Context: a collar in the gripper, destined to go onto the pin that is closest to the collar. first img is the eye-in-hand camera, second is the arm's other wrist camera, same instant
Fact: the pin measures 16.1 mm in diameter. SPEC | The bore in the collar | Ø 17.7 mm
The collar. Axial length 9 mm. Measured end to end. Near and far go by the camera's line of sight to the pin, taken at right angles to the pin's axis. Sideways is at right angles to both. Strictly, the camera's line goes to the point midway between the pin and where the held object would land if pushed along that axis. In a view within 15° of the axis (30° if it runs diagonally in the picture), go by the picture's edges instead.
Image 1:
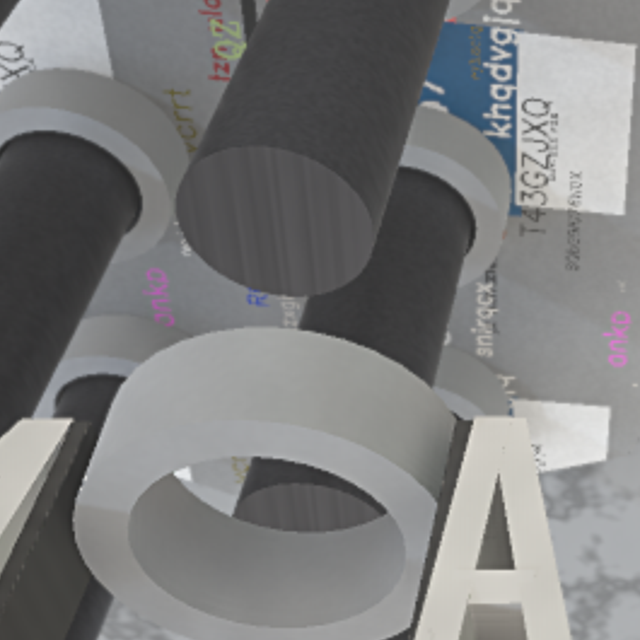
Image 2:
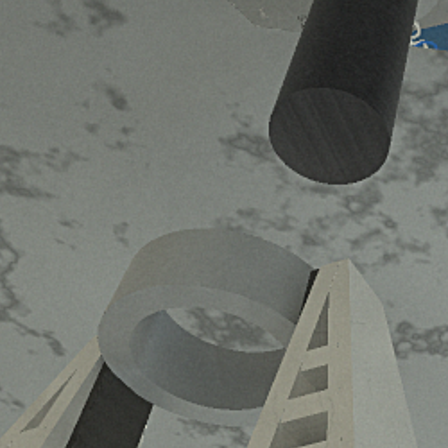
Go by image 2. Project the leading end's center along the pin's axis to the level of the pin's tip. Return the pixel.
(282, 161)

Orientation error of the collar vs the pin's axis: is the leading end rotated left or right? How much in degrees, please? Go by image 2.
Right, 2°

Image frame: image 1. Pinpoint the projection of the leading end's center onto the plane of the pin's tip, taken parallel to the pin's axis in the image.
(369, 214)

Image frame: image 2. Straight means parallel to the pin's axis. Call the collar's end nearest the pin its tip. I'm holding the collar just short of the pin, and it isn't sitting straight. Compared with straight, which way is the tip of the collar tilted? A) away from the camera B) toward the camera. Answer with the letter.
B

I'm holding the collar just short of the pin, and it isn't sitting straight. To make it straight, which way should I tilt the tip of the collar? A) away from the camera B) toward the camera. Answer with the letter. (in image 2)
A

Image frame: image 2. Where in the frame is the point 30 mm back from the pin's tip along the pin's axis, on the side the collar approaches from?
(284, 298)

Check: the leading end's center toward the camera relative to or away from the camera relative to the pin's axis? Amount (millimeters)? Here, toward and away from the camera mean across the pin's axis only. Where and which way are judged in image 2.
Away, 6 mm

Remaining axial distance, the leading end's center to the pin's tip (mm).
27 mm

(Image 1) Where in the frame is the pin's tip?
(275, 224)

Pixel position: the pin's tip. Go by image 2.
(329, 138)

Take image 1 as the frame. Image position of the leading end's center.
(293, 451)

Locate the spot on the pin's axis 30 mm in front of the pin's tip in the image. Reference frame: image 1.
(169, 496)

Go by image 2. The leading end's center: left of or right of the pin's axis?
Left

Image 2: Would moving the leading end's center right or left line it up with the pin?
Right

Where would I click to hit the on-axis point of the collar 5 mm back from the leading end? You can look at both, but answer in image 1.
(279, 505)

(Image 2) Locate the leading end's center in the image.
(235, 303)

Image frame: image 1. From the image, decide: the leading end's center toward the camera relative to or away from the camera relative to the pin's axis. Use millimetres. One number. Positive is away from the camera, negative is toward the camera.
-4
